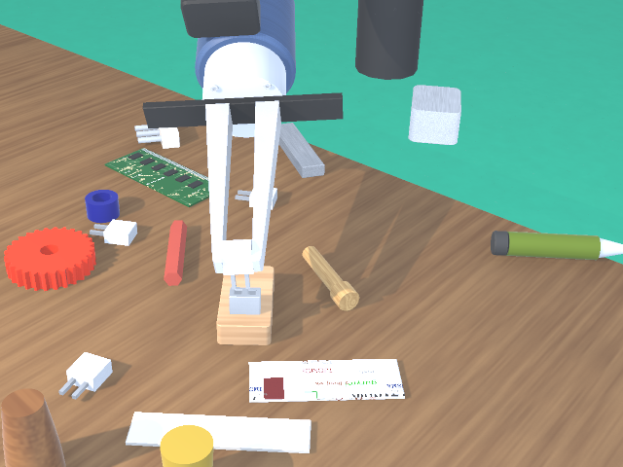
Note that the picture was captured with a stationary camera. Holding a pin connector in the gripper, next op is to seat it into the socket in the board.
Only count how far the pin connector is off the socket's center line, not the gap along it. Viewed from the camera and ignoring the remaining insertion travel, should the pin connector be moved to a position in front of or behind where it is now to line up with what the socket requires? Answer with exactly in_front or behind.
behind
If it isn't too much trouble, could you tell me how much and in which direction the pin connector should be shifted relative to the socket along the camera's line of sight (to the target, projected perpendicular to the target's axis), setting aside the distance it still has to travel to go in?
4 mm away from the camera
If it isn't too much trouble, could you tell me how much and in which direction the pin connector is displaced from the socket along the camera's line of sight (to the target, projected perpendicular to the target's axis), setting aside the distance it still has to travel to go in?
4 mm toward the camera
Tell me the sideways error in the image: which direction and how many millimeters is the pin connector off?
Left, 2 mm
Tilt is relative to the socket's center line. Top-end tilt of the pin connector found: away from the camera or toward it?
The top end is tilted 3.4° away from the camera.
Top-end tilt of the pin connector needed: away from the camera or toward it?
The top end needs tilting 3.4° toward the camera.
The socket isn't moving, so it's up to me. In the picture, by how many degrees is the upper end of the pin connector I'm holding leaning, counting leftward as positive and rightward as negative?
4.3°
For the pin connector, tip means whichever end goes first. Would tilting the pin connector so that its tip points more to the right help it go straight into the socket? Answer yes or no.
no
